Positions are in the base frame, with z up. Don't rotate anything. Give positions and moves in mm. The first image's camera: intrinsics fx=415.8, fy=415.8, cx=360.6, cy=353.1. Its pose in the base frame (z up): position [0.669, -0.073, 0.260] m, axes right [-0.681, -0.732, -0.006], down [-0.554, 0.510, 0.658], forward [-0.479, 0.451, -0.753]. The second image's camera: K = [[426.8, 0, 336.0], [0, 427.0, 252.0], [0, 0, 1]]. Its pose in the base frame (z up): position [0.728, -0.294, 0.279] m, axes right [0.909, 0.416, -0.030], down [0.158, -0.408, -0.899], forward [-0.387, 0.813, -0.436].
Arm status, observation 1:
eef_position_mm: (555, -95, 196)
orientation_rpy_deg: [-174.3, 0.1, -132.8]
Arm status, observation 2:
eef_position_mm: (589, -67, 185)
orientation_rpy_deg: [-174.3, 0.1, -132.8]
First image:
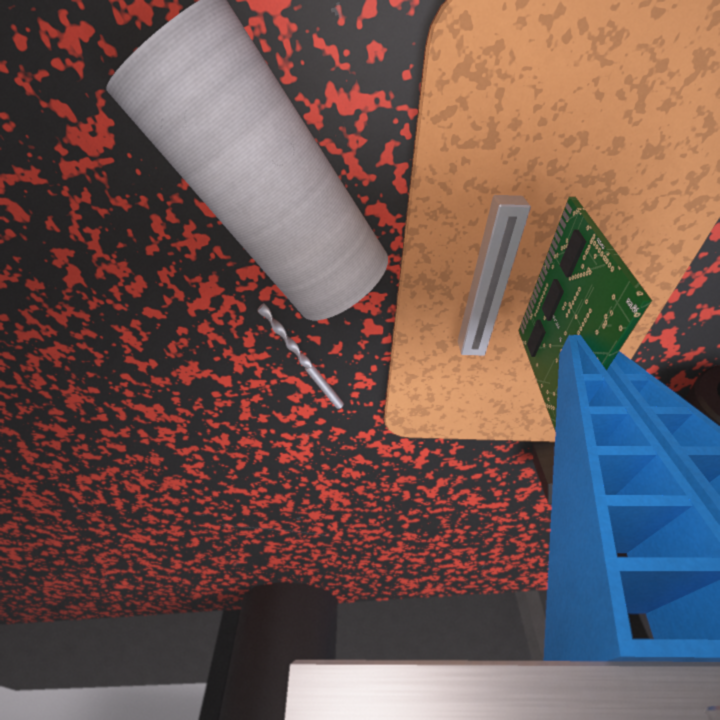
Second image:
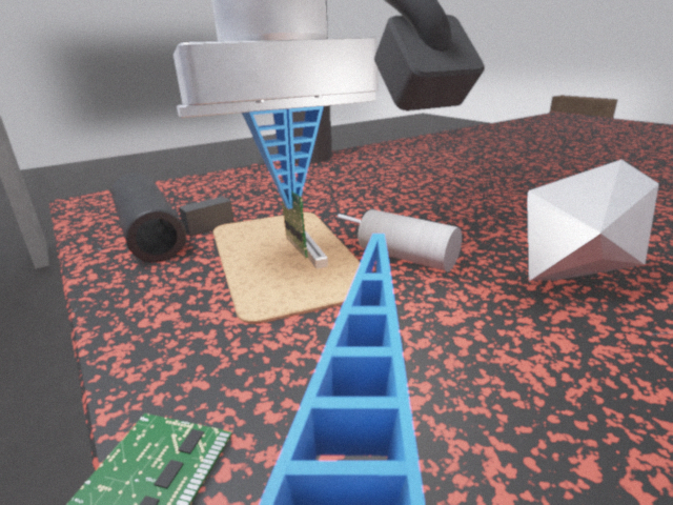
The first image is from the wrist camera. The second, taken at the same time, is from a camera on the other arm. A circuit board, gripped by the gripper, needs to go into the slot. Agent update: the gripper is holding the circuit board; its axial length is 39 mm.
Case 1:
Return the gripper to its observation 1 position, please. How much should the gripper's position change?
(-34, -28, 11)
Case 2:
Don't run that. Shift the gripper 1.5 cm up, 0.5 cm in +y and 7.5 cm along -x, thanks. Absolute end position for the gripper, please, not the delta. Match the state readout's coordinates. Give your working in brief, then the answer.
Now at (589, -67, 185)
Move by (-75, 5, 15)
x: 589 - 75 = 514
y: -67 + 5 = -62
z: 185 + 15 = 200
Answer: (514, -62, 200)
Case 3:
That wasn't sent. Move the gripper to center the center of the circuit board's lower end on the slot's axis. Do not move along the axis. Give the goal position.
(592, -53, 185)
